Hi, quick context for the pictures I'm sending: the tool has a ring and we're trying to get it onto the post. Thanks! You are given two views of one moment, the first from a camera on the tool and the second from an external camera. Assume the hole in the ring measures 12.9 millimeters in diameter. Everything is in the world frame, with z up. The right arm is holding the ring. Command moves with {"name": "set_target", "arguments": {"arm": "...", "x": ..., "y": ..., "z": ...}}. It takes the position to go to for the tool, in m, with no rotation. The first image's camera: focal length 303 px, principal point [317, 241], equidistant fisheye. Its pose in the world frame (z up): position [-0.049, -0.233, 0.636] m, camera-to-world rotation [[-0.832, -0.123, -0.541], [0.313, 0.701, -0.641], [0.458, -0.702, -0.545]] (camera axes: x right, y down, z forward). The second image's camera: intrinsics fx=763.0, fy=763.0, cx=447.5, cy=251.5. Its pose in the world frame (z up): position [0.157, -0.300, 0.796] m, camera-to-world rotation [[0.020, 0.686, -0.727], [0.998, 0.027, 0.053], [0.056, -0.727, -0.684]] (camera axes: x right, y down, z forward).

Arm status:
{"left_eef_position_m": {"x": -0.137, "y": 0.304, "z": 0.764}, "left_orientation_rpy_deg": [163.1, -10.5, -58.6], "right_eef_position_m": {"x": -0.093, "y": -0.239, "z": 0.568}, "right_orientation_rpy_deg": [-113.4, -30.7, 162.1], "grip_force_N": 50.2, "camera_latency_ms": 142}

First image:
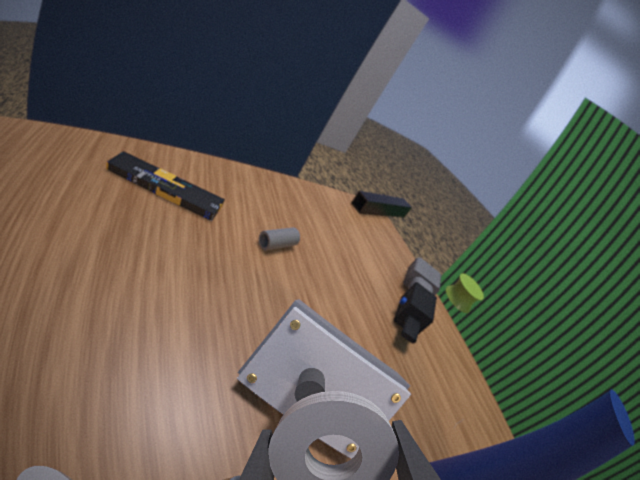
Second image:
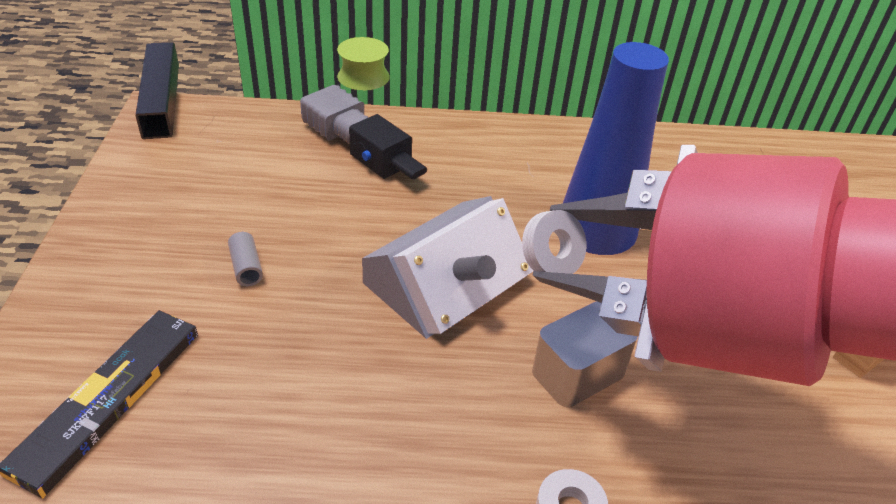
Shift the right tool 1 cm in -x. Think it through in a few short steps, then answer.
Now at {"x": -0.093, "y": -0.239, "z": 0.568}
Move by {"x": -0.010, "y": 0.000, "z": 0.000}
x: -0.093 - 0.010 = -0.103
y: -0.239 + 0.000 = -0.239
z: 0.568 + 0.000 = 0.568
Answer: {"name": "set_target", "arguments": {"arm": "right", "x": -0.103, "y": -0.239, "z": 0.568}}

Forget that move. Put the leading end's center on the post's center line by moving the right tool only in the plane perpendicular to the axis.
{"name": "set_target", "arguments": {"arm": "right", "x": -0.087, "y": -0.240, "z": 0.563}}
